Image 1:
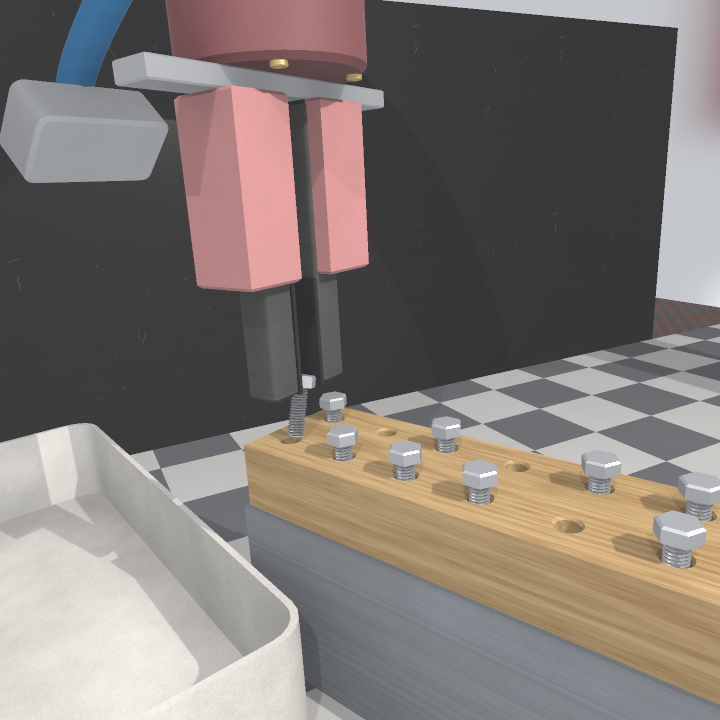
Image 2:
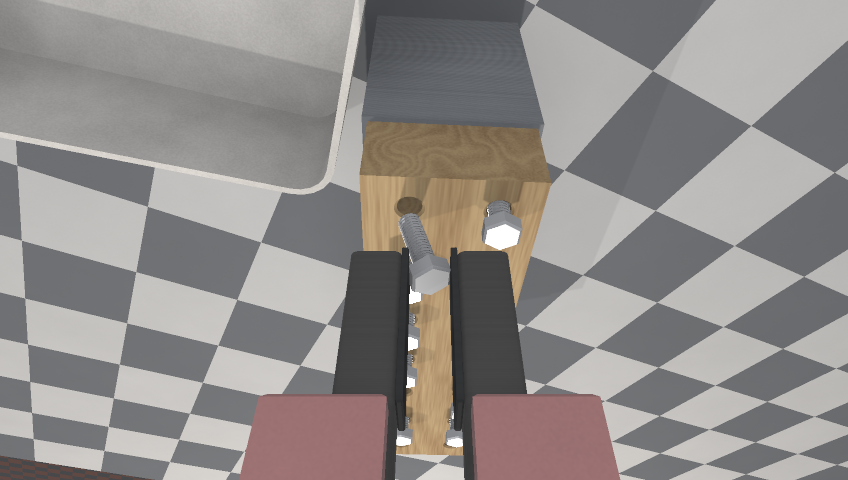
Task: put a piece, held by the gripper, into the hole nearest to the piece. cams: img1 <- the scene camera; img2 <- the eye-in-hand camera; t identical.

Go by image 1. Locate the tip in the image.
[295, 436]
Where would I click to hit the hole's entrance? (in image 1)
[290, 439]
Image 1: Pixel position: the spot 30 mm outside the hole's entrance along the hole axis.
[283, 358]
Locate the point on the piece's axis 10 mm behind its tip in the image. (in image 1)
[298, 407]
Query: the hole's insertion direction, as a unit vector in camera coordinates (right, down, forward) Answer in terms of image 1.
[0.05, 0.96, 0.27]
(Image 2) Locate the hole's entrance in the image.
[409, 208]
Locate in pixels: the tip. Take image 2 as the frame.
[408, 221]
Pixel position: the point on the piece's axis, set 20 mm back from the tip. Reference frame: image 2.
[430, 276]
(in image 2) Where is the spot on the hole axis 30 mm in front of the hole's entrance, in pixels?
[405, 300]
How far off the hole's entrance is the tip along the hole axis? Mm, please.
2 mm
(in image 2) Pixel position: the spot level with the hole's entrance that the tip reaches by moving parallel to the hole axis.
[409, 215]
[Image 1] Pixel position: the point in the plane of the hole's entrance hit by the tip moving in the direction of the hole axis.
[295, 441]
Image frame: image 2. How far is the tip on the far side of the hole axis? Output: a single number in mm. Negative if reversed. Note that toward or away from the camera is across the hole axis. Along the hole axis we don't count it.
3
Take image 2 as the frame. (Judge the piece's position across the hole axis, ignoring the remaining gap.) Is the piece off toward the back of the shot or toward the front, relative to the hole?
Toward the back
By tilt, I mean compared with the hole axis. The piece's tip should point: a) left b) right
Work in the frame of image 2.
b
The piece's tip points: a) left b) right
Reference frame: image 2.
a
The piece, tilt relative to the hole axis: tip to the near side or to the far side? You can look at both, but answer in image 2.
far side
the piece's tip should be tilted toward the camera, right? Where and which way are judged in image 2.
yes
